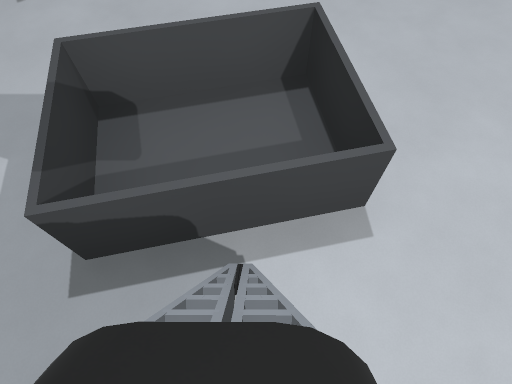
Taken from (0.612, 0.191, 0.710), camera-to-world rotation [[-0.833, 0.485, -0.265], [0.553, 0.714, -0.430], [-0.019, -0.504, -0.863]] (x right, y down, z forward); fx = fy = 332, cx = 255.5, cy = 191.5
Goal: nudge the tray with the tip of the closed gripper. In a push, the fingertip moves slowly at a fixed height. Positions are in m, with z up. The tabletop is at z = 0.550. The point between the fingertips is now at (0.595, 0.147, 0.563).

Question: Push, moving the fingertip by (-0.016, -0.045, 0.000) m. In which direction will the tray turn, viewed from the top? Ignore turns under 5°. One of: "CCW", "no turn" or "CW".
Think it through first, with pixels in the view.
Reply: The push goes from (240, 268) to (221, 182).
In the view, it goes mostly up.
The center of mass is at (211, 131). Projected to the push's height, it's at (212, 136).
The push's line passes through the center of mass.
Pushing up, through the center of mass, slides it with almost no turn.
Answer: no turn
